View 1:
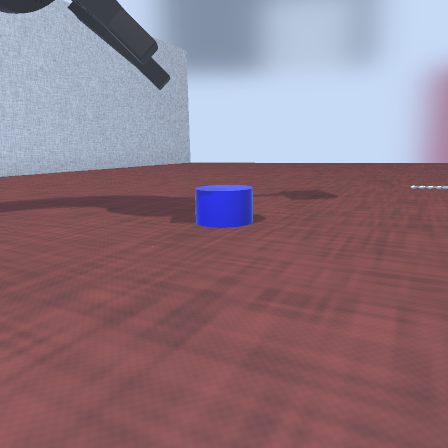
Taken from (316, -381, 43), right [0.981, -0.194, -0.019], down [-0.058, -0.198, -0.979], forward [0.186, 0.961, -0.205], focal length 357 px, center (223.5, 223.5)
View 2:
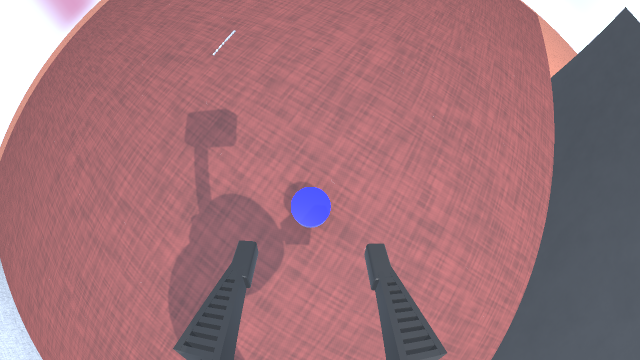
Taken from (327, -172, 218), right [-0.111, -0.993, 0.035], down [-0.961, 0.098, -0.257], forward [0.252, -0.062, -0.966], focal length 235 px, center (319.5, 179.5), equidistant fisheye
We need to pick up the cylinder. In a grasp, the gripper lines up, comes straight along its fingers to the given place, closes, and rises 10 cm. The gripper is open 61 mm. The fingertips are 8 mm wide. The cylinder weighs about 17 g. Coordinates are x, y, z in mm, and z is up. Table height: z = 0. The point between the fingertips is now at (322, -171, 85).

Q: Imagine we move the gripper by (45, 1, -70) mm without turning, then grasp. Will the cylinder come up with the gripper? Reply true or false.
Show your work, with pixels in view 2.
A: Open fingertips: (271, 195) and (339, 196)
Their height above the table: 15 mm
Way in: clear.
The fingers overlap it by 12 mm from their tips.
Width at the pads: 33 mm
Once gripped, the pads press on it head-on.
Weight: about 17 g
Center of mass: (310, 208)
The pads can hold that.
Answer: true
